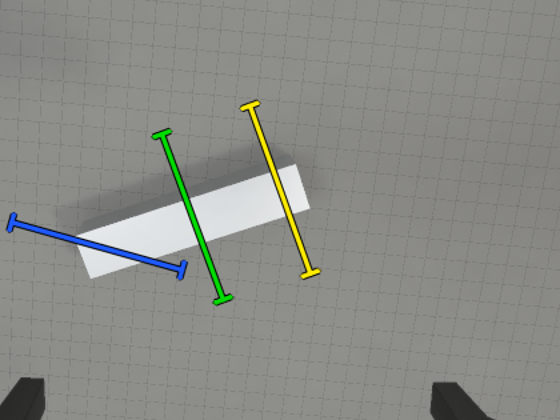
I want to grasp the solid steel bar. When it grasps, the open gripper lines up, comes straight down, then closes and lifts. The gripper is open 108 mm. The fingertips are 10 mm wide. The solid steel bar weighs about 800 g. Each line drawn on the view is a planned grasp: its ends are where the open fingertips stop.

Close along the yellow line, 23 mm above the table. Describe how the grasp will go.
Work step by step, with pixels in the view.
Open fingertips: (249, 105) and (310, 273)
Way in: clear.
The fingers overlap it by 4 mm from their tips.
Width at the pads: 27 mm
Once gripped, the pads press on it head-on.
Weight: about 800 g
Center of mass: (191, 215), 55 mm horizontally from the middle of where it's gripped
That's more twist than the pads can resist.
Answer: It swings in the fingers, since they grip too far from its center of mass.
